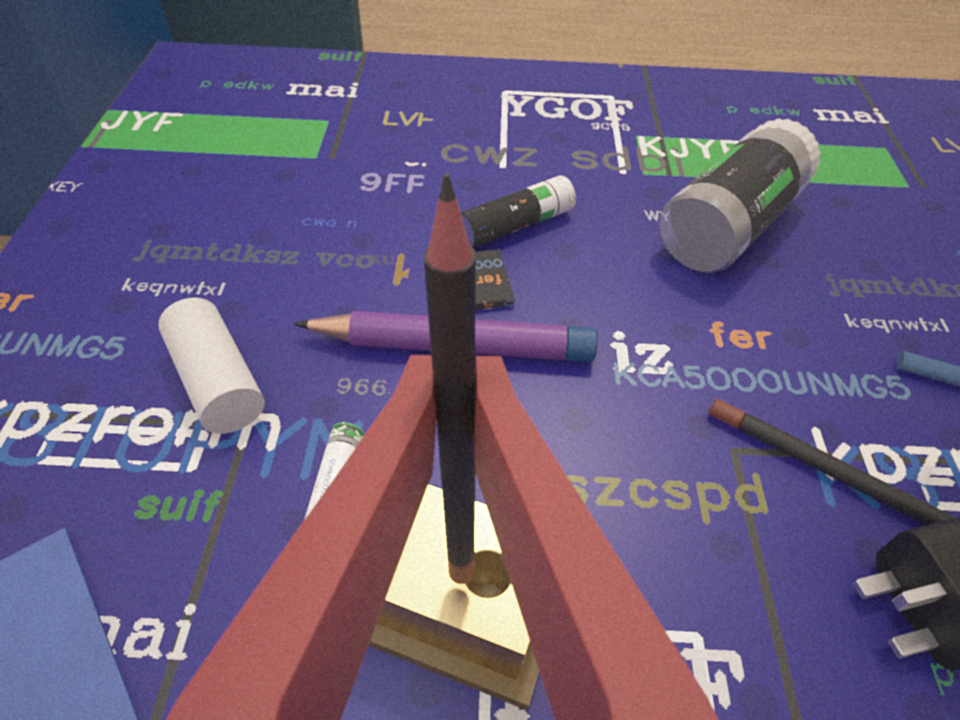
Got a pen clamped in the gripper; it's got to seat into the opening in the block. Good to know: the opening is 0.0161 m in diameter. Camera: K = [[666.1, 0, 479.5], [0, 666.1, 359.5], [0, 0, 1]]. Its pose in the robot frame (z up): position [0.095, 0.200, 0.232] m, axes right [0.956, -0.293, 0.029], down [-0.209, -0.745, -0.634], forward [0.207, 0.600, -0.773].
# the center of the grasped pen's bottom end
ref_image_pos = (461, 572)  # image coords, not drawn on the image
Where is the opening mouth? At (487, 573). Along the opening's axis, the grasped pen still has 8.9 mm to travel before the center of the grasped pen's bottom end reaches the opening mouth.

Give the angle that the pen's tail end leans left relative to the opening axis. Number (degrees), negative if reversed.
1

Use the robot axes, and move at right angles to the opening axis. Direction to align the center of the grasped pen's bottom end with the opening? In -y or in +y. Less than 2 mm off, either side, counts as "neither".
neither

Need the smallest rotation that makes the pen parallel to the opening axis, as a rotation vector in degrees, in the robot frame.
[0, 1, 0]

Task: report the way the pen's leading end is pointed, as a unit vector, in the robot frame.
[0.02, -0.01, -1.00]

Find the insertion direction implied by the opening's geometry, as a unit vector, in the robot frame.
[0.00, 0.00, -1.00]

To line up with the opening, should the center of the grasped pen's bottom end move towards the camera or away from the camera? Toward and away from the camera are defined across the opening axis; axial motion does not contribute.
Away

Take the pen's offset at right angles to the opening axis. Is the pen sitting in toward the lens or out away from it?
in

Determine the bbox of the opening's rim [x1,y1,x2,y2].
[463, 550, 511, 597]

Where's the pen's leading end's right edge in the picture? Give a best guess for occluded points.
(471, 573)

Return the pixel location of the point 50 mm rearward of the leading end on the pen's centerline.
(458, 498)

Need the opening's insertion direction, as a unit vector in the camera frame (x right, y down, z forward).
[-0.03, 0.63, 0.77]

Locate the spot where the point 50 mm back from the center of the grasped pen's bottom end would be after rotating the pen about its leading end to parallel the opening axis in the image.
(463, 498)

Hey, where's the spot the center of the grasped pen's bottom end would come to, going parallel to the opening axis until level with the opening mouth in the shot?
(461, 583)
